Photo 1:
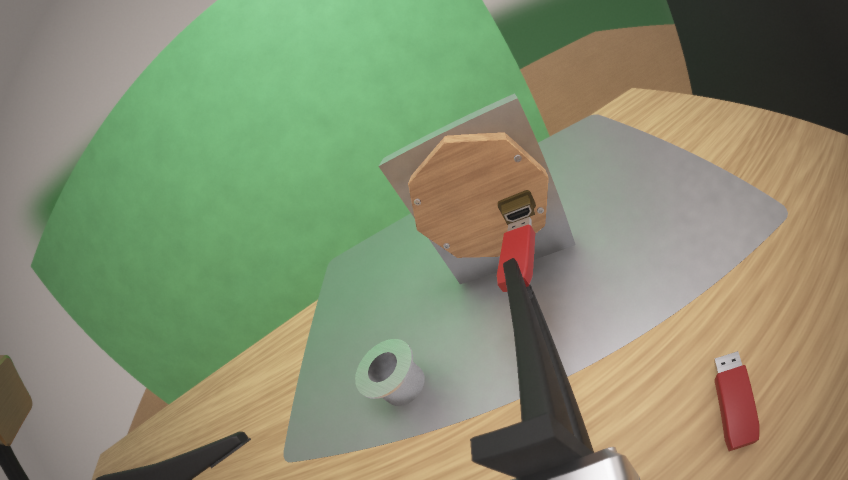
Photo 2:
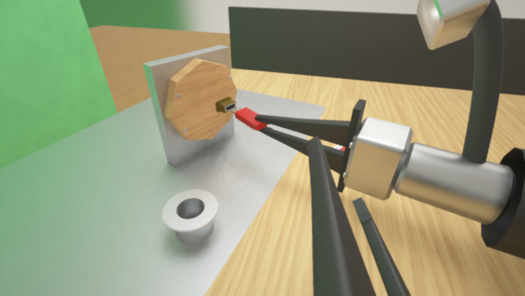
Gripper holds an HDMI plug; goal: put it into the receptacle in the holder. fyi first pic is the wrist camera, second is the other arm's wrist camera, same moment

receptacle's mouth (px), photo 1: [518, 214]
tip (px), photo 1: [520, 223]
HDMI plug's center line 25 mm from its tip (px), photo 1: [517, 253]
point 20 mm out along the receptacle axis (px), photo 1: [522, 234]
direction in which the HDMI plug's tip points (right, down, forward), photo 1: [0.29, -0.66, 0.69]
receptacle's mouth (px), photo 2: [230, 107]
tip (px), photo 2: [236, 109]
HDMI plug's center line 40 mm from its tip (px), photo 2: [257, 123]
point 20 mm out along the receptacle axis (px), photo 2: [242, 112]
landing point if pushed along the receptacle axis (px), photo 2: [230, 107]
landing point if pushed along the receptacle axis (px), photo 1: [518, 214]
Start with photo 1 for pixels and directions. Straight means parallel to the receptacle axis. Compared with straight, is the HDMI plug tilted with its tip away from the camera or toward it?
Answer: It's tilted with its tip toward the camera.
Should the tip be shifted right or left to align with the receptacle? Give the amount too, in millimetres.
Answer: left, 0.1 mm
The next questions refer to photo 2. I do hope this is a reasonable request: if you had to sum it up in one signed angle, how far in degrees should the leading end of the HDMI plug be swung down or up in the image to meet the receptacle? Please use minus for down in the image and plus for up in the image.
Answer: -6°
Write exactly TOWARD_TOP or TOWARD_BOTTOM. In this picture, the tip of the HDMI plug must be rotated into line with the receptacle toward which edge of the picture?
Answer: TOWARD_BOTTOM
